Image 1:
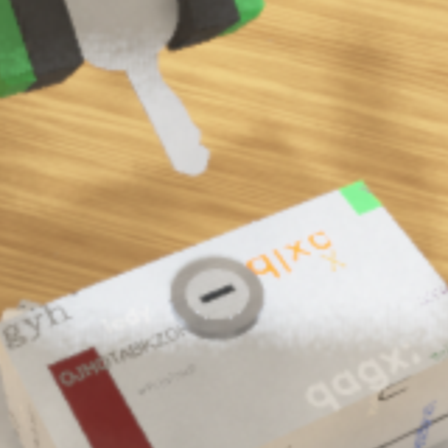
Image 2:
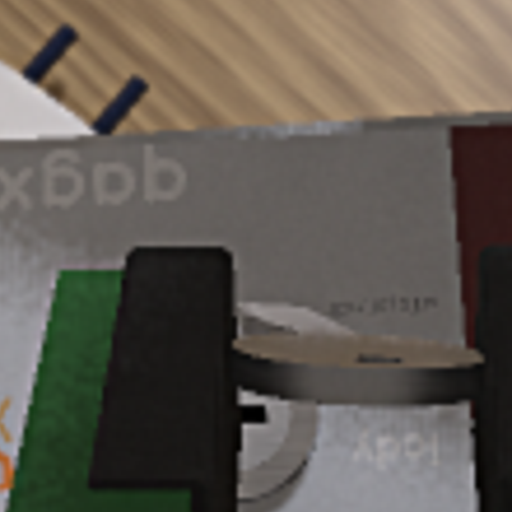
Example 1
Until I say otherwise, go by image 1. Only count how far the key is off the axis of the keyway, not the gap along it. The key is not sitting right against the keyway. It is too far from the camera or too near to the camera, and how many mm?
Too near to the camera, by 2.9 mm.
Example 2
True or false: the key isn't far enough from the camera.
True
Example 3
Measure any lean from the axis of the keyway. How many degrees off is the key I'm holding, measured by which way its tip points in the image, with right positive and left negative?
24°
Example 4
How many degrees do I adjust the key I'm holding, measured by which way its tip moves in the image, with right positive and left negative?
-24°
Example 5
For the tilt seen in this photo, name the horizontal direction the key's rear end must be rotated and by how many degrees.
Right, 24°
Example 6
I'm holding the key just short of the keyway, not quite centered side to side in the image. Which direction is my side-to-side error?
Leftward.
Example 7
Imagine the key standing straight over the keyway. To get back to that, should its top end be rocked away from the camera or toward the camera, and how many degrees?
Toward the camera, 14 degrees.
